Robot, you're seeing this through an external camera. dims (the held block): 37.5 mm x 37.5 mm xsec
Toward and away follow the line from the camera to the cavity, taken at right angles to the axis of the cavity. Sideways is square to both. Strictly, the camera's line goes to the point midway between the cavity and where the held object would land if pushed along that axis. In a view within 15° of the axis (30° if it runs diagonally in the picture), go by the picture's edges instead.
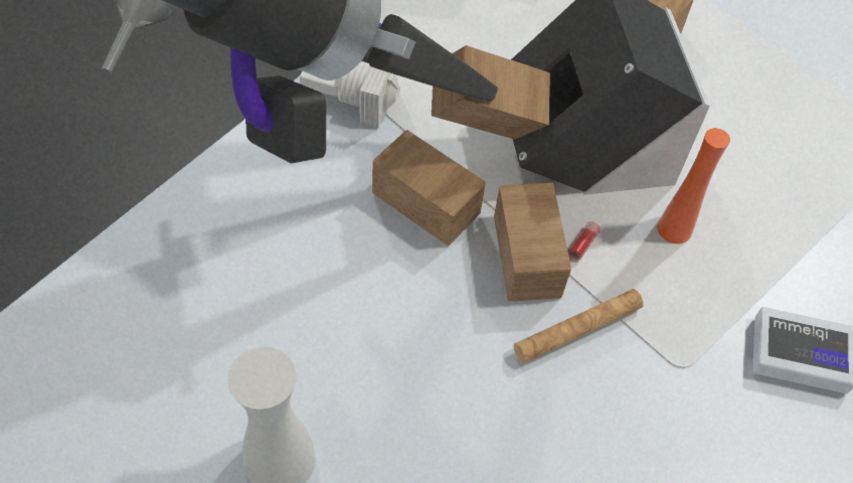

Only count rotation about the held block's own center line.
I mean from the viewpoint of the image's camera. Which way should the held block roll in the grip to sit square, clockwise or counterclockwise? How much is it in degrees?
28.5 degrees clockwise
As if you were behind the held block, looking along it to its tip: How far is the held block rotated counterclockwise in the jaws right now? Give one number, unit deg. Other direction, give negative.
28.5
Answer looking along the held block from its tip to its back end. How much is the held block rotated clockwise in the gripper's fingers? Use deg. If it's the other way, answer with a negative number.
28.5
